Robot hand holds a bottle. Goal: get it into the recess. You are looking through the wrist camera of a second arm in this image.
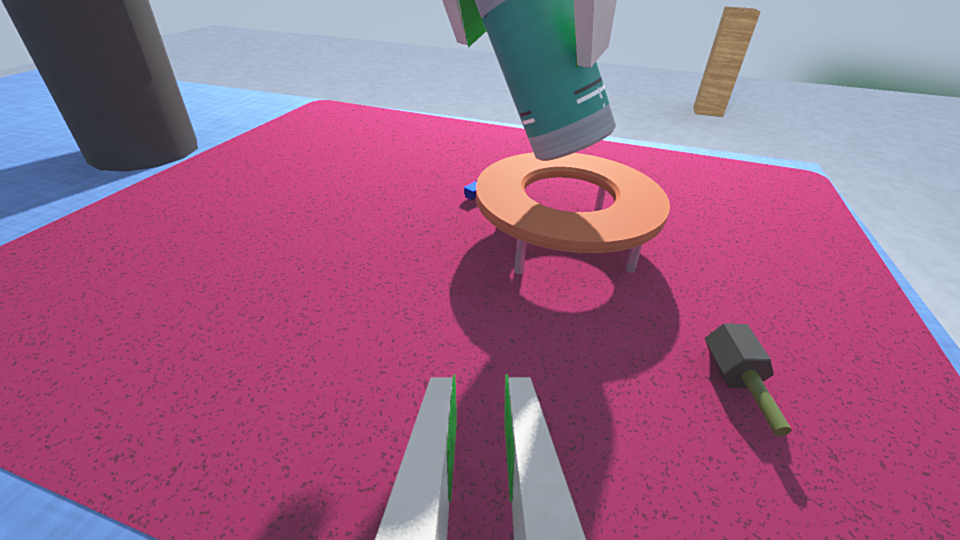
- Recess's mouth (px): (570, 187)
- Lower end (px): (575, 144)
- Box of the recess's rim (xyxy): [524, 168, 616, 210]
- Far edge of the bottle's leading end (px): (579, 136)
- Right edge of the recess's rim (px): (617, 193)
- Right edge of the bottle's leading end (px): (613, 130)
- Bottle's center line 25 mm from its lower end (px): (559, 97)
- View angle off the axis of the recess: 64.1 deg
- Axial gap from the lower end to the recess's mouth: 26.4 mm
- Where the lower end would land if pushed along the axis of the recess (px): (568, 191)
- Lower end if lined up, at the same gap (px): (577, 141)

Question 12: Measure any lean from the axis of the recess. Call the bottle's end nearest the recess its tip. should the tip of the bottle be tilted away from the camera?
yes

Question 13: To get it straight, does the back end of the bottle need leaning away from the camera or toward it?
Toward the camera

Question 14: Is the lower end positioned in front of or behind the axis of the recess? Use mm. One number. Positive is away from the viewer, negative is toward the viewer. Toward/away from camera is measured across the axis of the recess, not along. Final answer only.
-4.8

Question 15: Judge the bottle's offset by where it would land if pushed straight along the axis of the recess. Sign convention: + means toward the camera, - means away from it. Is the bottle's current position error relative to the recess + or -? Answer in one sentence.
The error is +.

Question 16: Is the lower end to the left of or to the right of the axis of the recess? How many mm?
0.8 mm left

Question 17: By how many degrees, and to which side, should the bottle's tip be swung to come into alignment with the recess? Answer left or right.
28.4 degrees, left

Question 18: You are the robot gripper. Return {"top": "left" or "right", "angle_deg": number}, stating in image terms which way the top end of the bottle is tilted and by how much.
{"top": "left", "angle_deg": 28.4}
